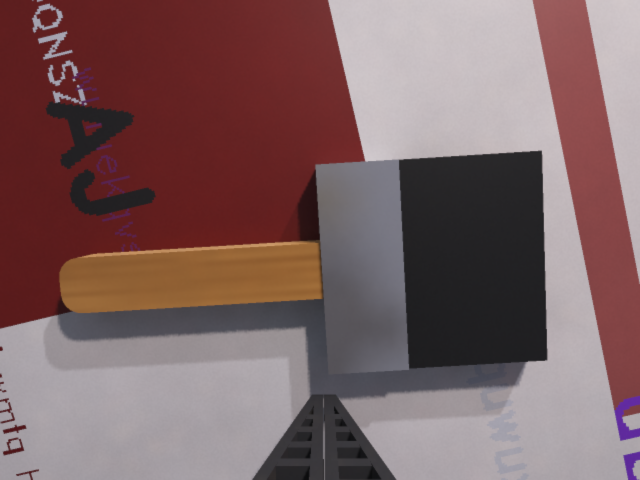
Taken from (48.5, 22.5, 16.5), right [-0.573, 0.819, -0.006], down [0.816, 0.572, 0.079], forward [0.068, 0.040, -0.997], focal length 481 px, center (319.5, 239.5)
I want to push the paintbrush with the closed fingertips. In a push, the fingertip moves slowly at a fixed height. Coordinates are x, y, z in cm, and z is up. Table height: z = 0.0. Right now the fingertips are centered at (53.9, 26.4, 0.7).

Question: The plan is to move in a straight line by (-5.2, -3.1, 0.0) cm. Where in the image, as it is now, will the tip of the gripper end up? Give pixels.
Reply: (337, 222)

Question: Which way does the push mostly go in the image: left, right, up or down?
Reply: up

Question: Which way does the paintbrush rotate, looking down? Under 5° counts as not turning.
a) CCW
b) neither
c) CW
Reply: c
